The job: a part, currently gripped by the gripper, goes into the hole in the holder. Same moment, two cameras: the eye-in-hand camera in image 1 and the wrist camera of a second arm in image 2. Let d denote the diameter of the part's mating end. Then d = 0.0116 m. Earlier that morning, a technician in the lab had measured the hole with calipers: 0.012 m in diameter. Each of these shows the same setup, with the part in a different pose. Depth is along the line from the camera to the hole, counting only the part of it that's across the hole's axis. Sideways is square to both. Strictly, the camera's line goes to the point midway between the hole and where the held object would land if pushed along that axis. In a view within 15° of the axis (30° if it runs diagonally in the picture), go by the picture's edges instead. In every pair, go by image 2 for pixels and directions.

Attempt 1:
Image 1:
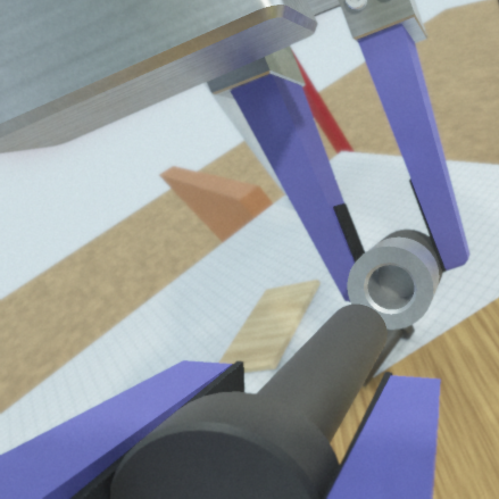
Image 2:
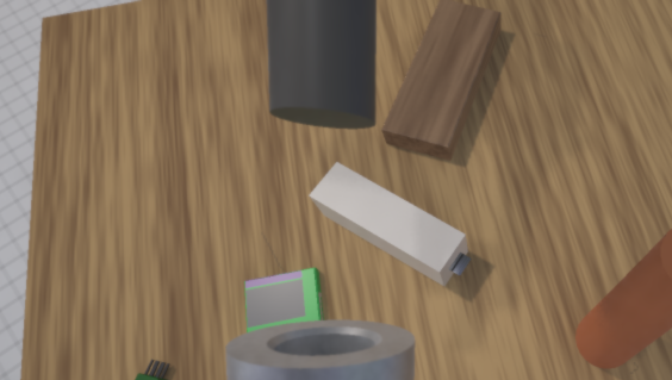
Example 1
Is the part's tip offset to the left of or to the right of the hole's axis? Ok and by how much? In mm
0.0 mm
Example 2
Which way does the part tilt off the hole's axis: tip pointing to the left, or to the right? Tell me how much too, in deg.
0°
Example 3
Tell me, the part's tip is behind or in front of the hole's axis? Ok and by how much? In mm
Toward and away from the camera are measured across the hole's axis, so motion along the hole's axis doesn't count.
0.0 mm

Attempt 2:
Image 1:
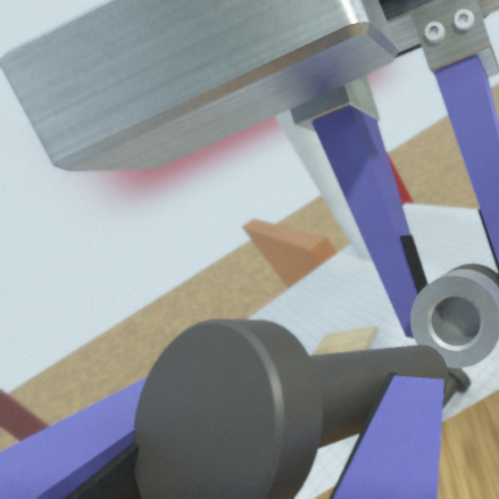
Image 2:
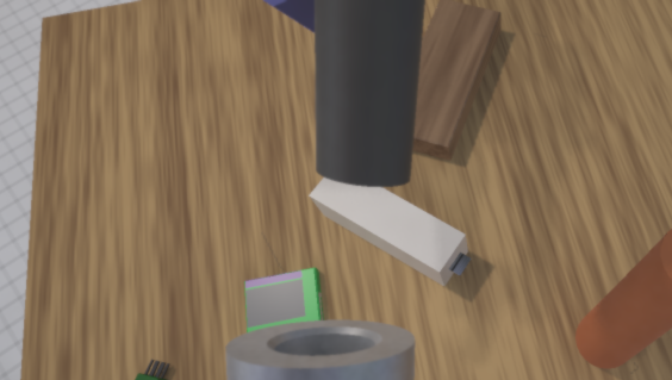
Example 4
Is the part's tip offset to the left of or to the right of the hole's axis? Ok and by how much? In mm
4.6 mm right
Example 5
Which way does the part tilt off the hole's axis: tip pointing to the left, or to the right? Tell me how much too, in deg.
1° left
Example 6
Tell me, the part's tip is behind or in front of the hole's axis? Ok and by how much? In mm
2.6 mm behind

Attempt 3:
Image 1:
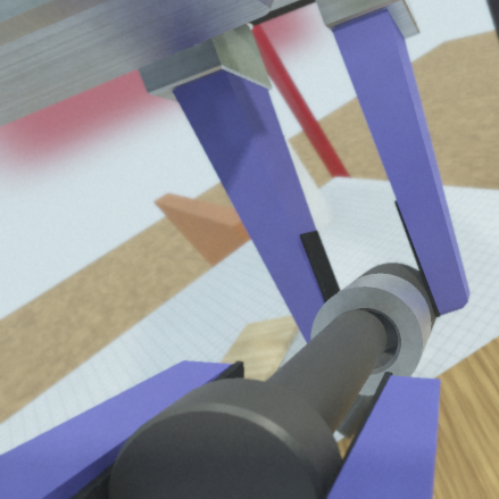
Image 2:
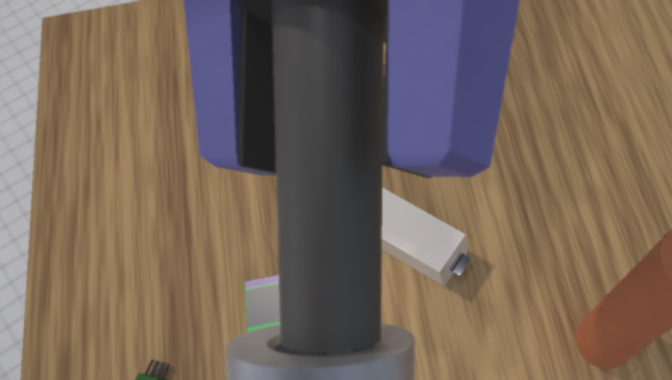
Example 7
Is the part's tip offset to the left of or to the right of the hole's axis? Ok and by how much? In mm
0.7 mm right
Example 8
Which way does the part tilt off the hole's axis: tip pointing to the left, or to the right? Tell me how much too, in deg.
0°
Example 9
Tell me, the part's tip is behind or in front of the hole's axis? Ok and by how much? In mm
1.7 mm in front

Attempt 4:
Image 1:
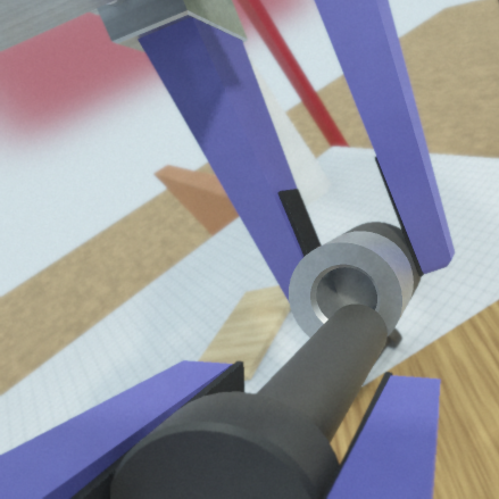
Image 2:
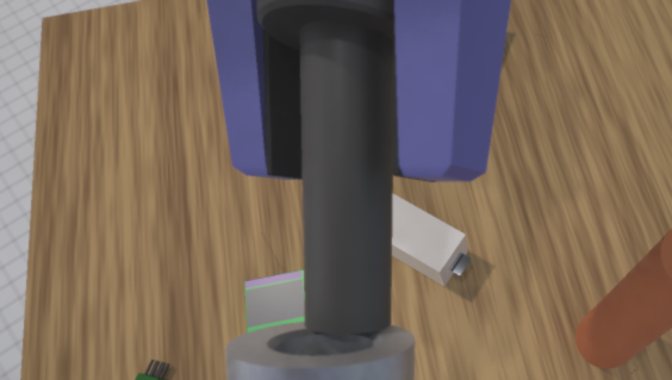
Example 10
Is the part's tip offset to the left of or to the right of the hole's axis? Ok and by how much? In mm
2.8 mm right
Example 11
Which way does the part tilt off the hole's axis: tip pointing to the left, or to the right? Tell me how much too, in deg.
0°
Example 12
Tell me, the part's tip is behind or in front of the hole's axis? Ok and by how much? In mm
6.4 mm behind

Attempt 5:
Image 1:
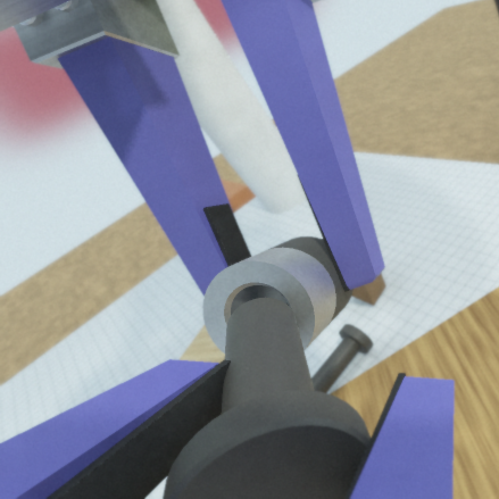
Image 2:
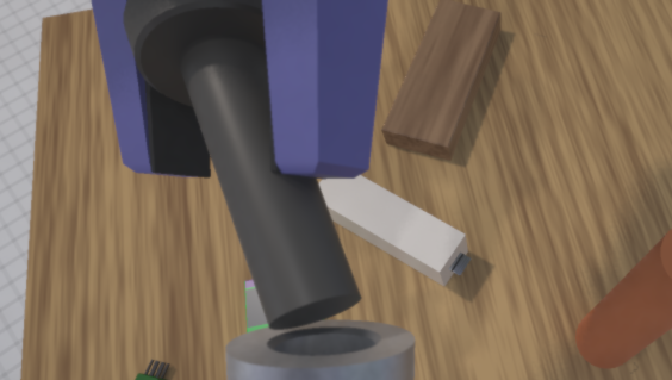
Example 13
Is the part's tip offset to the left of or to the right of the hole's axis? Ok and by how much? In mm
1.1 mm left
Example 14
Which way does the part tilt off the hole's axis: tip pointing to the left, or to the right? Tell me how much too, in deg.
17° right
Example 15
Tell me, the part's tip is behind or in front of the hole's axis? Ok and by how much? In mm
2.2 mm behind

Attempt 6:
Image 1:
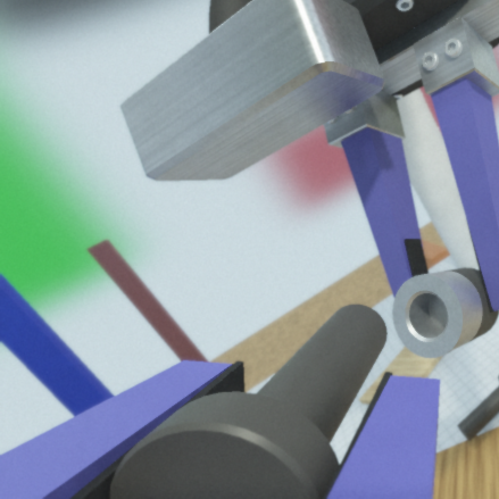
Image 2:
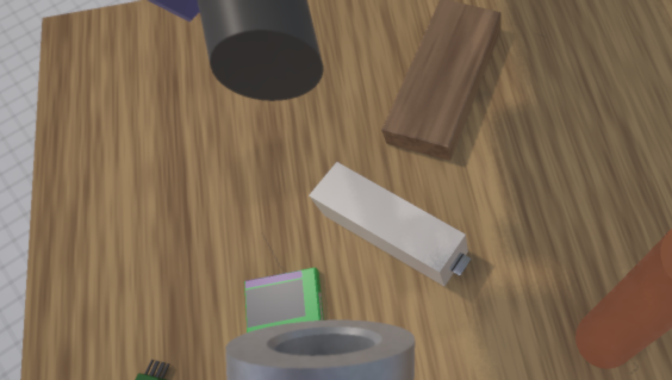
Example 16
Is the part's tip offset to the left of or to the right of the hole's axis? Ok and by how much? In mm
5.7 mm left
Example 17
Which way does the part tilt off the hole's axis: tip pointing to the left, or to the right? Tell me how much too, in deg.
10° right
